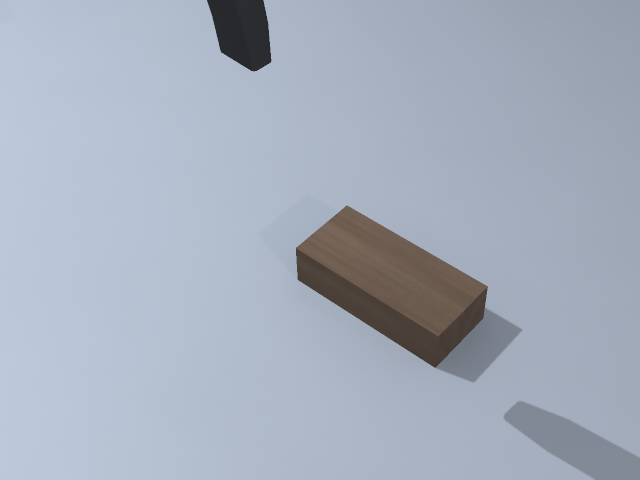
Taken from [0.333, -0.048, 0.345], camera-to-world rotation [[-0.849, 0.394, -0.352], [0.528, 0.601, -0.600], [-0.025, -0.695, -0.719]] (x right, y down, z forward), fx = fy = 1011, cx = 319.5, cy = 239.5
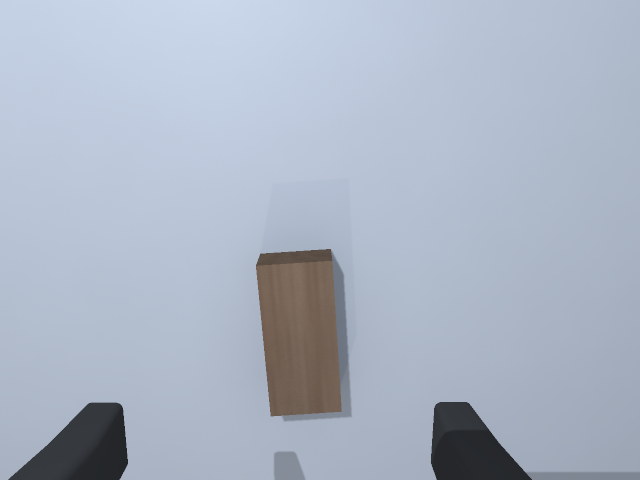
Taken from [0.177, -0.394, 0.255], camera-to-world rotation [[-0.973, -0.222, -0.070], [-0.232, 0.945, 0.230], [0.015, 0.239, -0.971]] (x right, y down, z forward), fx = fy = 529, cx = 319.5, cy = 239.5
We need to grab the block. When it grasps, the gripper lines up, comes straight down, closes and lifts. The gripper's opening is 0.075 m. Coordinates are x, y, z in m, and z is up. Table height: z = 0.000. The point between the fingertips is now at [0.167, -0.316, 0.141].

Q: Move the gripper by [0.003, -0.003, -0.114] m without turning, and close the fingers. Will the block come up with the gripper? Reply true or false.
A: false

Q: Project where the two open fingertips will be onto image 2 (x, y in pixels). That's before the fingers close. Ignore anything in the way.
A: [205, 278] and [371, 278]

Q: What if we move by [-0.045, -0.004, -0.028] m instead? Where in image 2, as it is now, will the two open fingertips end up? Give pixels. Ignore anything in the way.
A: [309, 395] and [558, 395]

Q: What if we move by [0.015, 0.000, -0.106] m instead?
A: [174, 283] and [345, 283]

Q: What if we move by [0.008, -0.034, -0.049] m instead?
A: [169, 246] and [404, 247]

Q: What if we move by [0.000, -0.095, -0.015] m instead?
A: [209, 41] and [532, 44]

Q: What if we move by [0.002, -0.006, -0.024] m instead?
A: [150, 366] and [413, 366]

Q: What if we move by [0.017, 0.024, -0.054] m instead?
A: [120, 392] and [333, 392]
